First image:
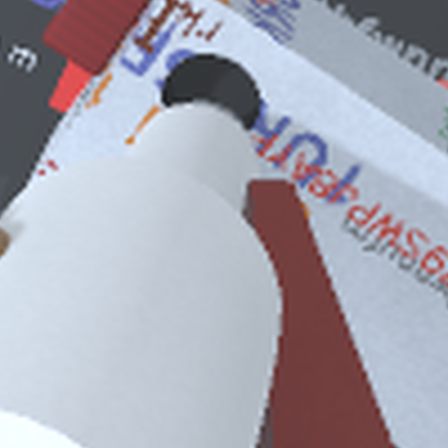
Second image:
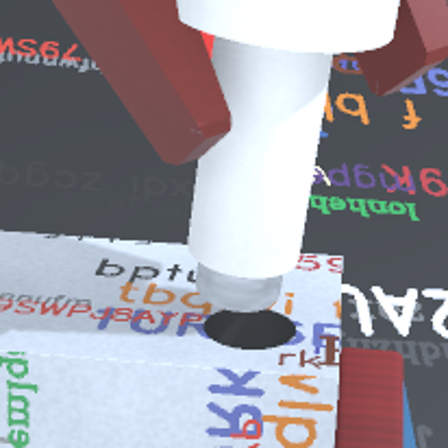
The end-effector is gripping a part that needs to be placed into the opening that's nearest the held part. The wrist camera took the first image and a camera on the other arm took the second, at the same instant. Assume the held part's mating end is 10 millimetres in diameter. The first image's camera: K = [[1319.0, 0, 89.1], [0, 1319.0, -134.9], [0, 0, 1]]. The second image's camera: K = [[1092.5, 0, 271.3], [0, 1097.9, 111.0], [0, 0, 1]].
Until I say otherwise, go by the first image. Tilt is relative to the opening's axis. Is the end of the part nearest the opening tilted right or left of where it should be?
right
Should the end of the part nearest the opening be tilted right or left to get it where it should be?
left
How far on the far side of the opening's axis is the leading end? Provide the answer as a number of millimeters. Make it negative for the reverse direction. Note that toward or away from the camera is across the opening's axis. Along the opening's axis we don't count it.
3.7
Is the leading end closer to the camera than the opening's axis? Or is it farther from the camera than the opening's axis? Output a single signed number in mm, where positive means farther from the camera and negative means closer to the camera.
3.7
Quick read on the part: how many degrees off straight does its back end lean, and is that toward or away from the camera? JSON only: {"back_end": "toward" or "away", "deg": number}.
{"back_end": "toward", "deg": 5.8}
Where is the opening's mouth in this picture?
(210, 99)
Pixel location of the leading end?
(204, 144)
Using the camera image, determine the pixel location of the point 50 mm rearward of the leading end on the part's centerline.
(71, 422)
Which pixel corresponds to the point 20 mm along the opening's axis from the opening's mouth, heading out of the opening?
(180, 199)
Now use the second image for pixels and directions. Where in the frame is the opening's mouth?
(249, 327)
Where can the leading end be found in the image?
(237, 290)
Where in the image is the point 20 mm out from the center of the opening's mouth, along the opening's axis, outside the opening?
(258, 159)
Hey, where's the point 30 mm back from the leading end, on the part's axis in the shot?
(273, 43)
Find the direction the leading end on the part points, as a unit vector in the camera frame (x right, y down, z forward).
[-0.14, 0.93, 0.34]
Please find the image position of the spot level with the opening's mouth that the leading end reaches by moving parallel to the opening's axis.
(236, 313)
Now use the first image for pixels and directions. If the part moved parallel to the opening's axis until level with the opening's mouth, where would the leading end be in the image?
(208, 131)
